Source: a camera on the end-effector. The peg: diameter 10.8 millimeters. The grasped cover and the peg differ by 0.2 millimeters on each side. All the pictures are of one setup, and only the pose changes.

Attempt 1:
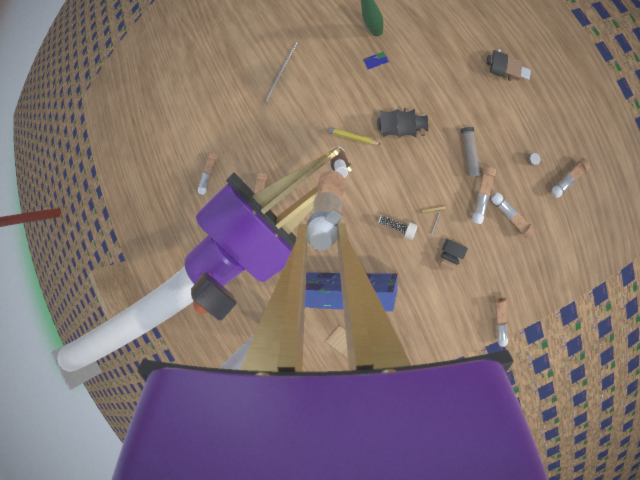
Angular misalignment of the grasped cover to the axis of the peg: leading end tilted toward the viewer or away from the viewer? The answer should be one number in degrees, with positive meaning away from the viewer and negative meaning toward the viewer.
0
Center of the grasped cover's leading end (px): (331, 182)

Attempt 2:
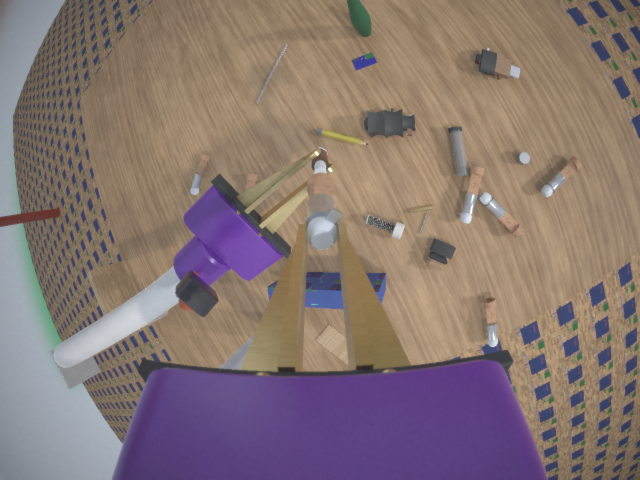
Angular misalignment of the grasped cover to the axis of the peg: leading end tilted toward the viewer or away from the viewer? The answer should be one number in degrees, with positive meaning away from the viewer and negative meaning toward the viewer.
0
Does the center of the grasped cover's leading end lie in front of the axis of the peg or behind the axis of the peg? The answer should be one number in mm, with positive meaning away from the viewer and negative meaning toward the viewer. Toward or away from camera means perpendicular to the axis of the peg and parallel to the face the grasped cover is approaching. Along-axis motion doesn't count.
0
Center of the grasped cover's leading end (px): (320, 184)

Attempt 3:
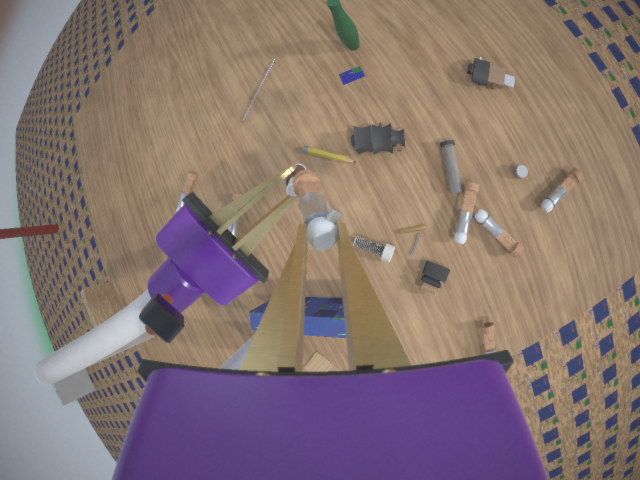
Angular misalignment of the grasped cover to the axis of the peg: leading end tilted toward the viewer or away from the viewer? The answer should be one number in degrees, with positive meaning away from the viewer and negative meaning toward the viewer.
-5
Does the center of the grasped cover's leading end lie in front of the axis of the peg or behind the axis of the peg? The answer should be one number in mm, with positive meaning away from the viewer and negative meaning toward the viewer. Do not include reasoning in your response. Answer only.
-10
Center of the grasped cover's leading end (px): (305, 182)

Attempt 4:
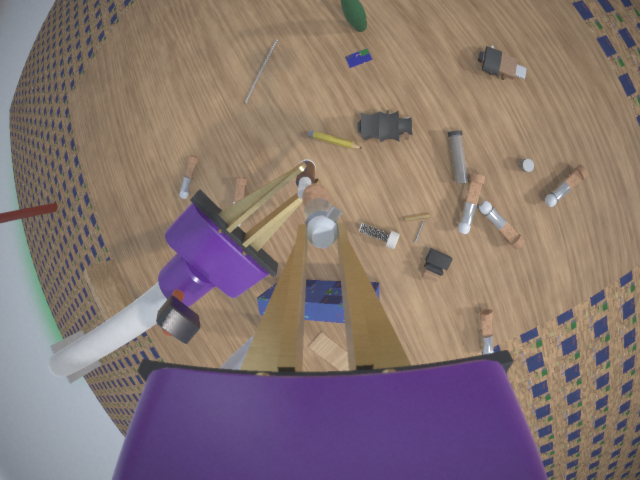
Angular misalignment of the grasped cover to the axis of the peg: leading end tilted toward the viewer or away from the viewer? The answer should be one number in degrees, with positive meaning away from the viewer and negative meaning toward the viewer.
10
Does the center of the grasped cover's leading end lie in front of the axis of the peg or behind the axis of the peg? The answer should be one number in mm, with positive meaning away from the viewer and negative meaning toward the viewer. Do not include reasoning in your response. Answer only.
0
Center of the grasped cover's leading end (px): (315, 195)

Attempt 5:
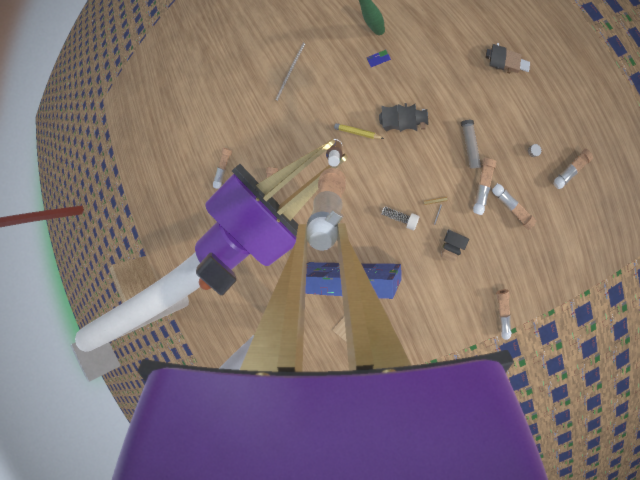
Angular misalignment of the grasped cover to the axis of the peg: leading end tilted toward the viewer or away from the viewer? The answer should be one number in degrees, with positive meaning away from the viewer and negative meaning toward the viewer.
-3
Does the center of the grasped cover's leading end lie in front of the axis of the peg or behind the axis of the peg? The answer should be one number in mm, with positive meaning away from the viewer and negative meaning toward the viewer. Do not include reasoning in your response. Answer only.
1
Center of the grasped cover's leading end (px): (332, 180)
